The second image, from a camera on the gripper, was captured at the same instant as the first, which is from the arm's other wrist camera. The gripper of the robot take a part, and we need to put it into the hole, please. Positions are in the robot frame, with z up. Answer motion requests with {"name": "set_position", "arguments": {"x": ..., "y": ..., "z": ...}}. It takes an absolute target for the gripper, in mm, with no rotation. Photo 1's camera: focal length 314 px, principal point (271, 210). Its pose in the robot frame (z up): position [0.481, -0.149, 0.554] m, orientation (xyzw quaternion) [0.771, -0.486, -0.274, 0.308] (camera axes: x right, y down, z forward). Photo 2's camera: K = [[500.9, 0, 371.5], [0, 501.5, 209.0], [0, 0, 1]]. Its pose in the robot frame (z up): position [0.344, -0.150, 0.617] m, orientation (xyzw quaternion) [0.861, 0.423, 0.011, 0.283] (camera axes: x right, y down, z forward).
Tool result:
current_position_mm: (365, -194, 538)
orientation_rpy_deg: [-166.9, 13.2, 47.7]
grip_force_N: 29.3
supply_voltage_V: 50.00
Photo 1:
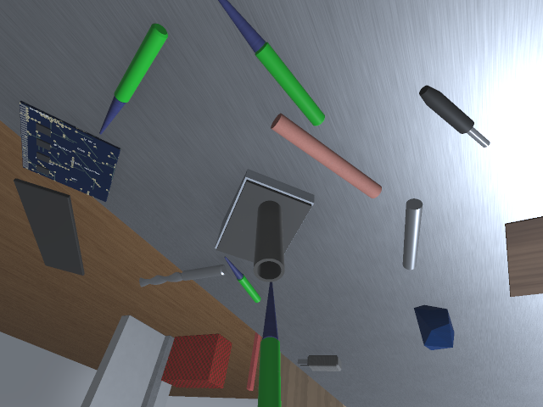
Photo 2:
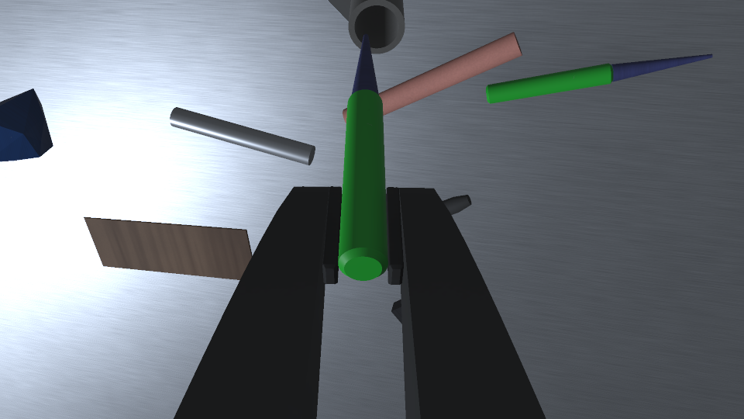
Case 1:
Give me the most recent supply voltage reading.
50.00 V
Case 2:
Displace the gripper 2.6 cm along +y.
{"name": "set_position", "arguments": {"x": 365, "y": -168, "z": 538}}
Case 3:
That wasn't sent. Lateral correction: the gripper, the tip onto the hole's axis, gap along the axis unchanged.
{"name": "set_position", "arguments": {"x": 367, "y": -192, "z": 537}}
